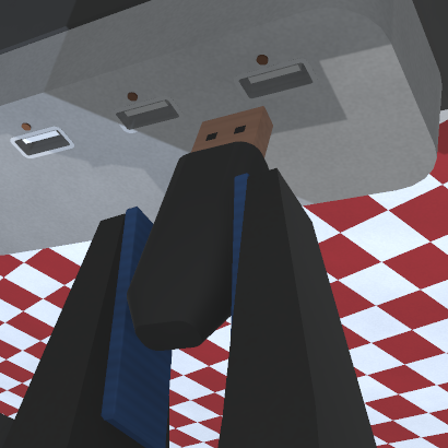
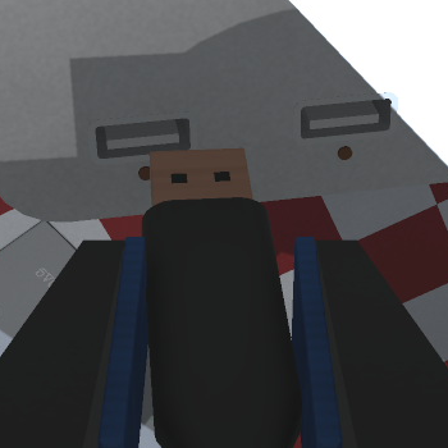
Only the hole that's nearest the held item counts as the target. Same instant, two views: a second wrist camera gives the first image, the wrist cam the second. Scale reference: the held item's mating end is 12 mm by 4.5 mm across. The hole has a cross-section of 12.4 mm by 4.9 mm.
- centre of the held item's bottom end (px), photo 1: (237, 123)
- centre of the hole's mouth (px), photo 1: (275, 81)
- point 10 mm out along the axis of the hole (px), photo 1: (265, 122)
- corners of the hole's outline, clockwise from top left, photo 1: (237, 79), (302, 61), (313, 82), (249, 99)
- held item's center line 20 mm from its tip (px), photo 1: (212, 199)
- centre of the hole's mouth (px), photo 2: (143, 138)
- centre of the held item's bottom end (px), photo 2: (196, 162)
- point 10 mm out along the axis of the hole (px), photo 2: (151, 177)
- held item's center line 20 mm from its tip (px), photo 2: (210, 272)
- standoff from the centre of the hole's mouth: 8 mm
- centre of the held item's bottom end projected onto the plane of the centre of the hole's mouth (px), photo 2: (188, 131)
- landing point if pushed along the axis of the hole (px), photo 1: (246, 90)
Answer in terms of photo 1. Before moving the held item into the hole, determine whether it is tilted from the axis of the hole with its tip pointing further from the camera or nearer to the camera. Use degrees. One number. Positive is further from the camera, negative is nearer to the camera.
9
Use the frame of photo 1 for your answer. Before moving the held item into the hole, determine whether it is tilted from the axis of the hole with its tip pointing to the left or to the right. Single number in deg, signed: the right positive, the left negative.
2
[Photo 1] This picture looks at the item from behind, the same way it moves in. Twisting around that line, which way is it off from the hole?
Clockwise.
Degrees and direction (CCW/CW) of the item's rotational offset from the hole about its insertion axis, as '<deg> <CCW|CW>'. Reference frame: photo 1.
2 CW
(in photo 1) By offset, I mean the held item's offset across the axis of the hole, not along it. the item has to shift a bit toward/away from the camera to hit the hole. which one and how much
toward, 4 mm
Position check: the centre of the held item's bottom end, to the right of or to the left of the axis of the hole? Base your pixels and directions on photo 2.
right
